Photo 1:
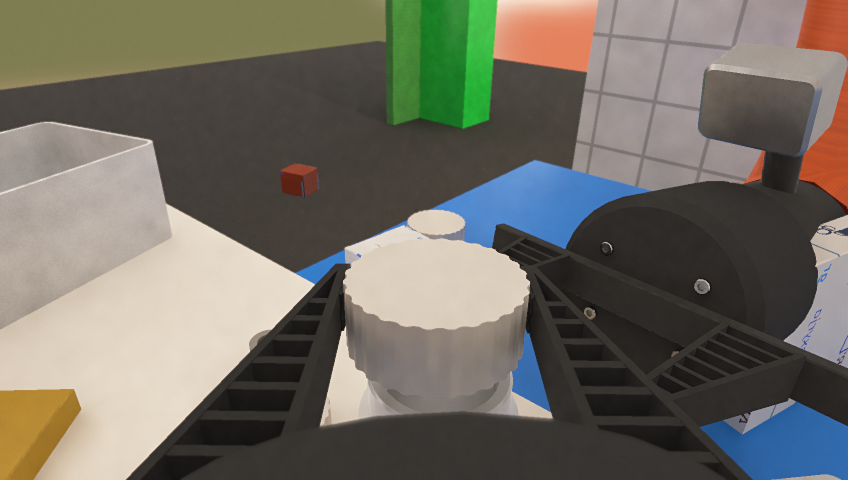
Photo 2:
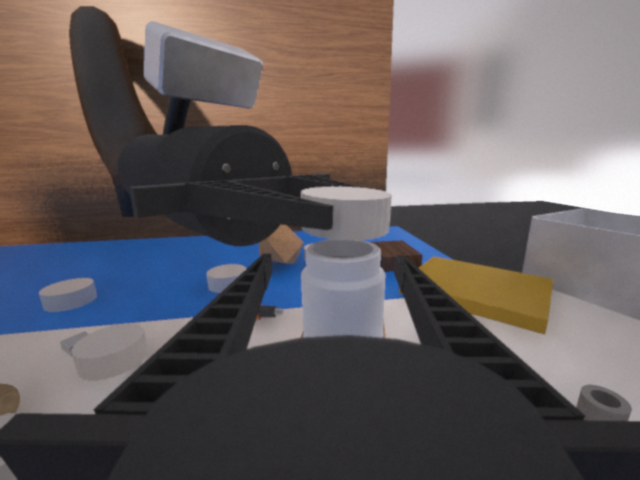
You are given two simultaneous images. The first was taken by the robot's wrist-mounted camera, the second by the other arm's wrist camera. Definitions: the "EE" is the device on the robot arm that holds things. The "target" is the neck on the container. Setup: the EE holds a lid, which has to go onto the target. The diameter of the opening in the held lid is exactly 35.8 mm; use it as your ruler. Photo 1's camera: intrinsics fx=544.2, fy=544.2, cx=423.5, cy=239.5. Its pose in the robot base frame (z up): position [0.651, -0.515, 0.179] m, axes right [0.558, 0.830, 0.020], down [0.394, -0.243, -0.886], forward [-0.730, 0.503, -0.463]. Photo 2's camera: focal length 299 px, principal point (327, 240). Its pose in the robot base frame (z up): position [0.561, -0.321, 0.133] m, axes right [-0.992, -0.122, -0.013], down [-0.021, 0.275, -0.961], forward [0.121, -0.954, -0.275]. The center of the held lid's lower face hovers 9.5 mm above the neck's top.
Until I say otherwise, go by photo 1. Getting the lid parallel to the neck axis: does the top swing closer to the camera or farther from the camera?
Closer
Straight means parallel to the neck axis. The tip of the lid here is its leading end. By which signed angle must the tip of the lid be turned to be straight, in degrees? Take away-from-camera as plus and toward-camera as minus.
+2.6°
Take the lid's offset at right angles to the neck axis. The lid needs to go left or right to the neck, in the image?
Right
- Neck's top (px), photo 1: (440, 370)
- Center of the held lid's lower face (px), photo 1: (434, 338)
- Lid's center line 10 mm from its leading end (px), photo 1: (435, 301)
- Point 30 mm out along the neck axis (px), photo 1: (444, 261)
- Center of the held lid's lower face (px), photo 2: (344, 227)
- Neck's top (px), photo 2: (342, 248)
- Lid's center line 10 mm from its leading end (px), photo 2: (345, 206)
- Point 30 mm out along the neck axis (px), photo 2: (343, 183)
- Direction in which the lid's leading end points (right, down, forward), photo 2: [-0.03, 0.95, 0.30]
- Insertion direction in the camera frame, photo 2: [0.01, 0.96, 0.28]
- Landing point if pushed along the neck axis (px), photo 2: (344, 247)
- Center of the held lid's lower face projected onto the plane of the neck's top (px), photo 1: (433, 371)
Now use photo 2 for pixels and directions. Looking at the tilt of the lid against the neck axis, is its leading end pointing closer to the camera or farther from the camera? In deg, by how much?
1.3 deg farther
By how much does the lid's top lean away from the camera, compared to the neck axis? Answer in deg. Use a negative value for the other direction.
-1.3
